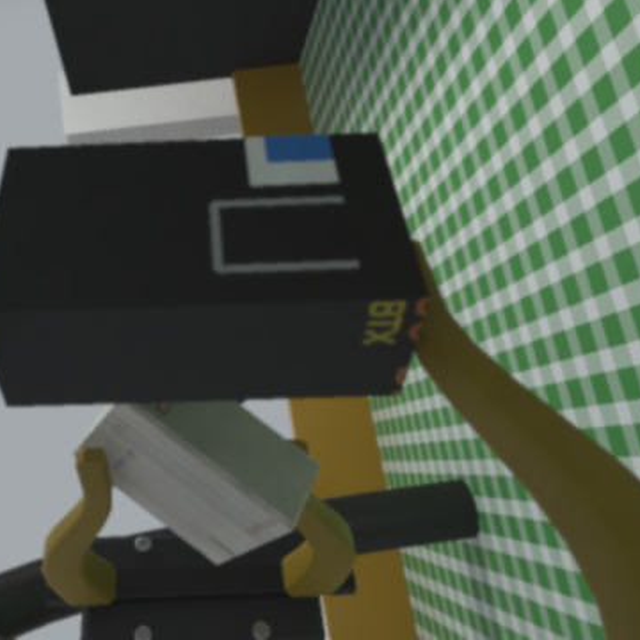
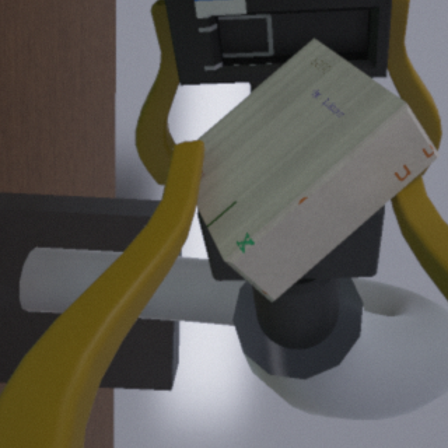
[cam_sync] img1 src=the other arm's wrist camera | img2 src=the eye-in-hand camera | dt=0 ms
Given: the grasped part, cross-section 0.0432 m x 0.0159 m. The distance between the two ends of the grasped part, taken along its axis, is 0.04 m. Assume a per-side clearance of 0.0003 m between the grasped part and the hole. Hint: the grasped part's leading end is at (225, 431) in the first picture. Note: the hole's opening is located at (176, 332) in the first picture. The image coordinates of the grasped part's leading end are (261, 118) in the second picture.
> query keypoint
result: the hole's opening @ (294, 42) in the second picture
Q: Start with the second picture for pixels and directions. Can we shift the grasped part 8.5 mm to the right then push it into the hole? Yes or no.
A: No. Swing the grasped part's rear end 23° to the left and 11° further from the camera, pivoting on its leading end. Roll it 30° clockwise, as seen from its rear end. Then make that move, and guide it straight in.
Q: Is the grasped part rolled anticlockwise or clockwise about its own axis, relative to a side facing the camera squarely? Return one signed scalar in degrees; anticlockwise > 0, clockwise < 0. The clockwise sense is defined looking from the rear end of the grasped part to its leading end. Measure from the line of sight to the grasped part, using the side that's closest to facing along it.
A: 0
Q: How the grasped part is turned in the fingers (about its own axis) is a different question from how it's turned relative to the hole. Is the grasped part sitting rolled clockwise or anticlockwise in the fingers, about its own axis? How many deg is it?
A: 33° anticlockwise
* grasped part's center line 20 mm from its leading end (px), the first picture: (189, 459)
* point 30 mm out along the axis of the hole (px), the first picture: (182, 420)
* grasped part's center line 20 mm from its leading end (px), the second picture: (295, 157)
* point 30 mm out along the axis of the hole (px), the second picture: (296, 104)
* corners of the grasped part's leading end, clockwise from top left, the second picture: (177, 157), (311, 42), (339, 82), (213, 191)
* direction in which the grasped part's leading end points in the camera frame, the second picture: [-0.37, -0.40, 0.84]
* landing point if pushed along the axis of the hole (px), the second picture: (264, 43)
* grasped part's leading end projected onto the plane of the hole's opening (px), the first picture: (225, 330)
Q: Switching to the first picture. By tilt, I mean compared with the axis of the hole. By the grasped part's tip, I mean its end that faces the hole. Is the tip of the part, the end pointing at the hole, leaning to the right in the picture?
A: Yes
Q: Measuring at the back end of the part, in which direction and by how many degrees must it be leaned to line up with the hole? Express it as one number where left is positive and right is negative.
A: -23°
